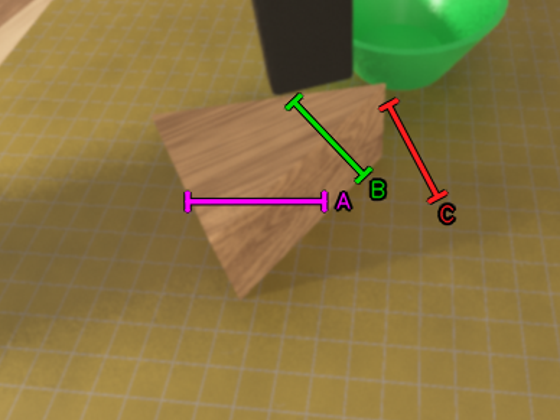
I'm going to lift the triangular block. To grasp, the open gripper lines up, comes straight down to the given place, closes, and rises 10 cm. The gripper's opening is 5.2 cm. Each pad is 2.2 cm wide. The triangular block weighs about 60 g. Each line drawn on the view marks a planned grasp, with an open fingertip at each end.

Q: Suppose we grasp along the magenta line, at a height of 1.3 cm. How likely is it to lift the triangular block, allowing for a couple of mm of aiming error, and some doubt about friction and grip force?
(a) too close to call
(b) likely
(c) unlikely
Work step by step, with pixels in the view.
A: Open fingertips: [187, 201] and [324, 201]
Way in: a finger hits the triangular block at [165, 128].
Answer: c
